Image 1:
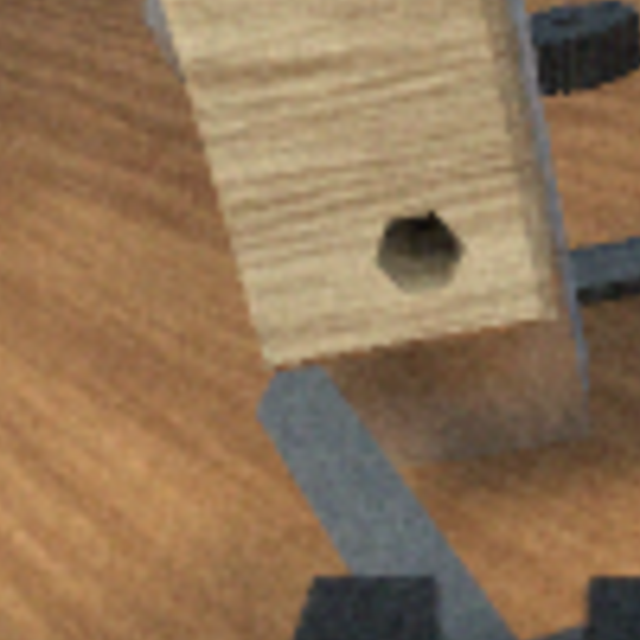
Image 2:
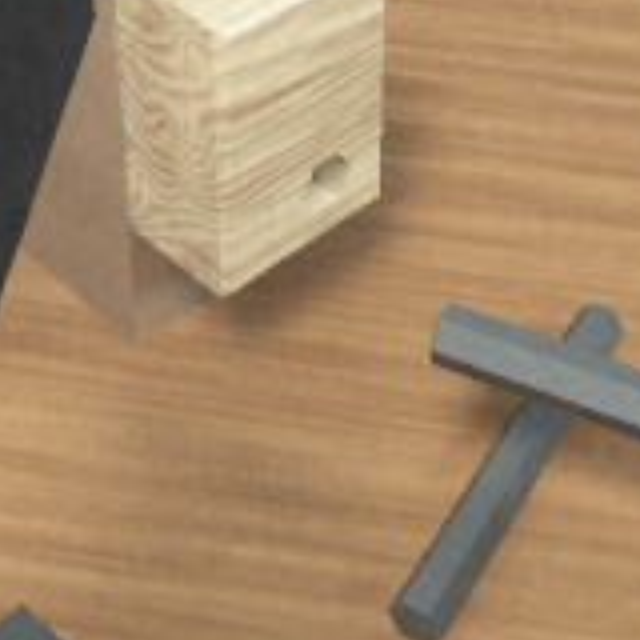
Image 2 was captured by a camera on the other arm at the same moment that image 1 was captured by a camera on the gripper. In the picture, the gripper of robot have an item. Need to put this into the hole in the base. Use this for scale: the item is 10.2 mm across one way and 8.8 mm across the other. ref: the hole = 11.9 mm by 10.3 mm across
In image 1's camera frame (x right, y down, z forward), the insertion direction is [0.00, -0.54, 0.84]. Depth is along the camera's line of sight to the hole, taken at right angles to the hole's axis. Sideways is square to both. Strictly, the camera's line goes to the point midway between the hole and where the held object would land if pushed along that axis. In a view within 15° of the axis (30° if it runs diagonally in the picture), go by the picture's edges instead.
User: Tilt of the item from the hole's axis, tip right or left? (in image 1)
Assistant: Left

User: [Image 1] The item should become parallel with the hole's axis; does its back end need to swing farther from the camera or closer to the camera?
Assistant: Farther

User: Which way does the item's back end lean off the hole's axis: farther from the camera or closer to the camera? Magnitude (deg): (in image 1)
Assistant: 6 degrees closer

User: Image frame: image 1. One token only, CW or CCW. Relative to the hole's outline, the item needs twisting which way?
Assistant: CCW

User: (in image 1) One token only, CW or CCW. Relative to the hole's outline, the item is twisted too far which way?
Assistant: CW

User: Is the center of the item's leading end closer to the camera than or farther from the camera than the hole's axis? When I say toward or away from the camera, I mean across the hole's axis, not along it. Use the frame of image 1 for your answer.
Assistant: Farther
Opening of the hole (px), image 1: (419,254)
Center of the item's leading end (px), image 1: (300,405)
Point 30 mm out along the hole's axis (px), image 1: (408,348)
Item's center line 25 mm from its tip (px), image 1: (361,499)
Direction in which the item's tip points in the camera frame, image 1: [-0.34, -0.47, 0.81]
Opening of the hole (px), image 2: (326,183)
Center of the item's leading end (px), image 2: (440,332)
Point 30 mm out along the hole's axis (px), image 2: (448,265)
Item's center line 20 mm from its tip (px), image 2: (556,374)
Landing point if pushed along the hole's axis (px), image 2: (277,216)
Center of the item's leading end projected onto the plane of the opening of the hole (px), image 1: (330,275)
